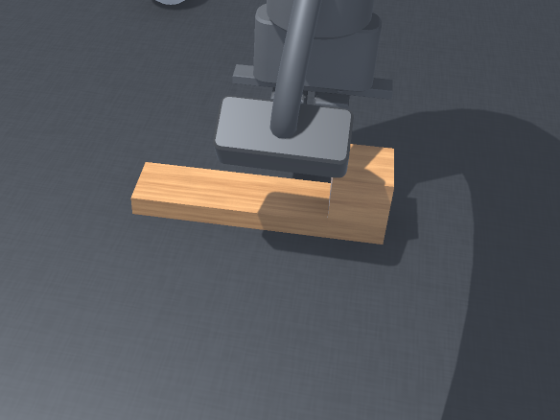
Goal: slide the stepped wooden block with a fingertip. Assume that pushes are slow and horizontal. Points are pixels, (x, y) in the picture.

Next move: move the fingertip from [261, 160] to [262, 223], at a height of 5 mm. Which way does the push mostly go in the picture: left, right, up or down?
down

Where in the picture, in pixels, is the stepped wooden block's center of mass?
[294, 195]

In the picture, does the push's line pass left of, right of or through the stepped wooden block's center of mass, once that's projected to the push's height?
Left of it

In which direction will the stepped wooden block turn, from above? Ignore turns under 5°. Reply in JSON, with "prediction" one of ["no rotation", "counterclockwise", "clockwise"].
{"prediction": "counterclockwise"}
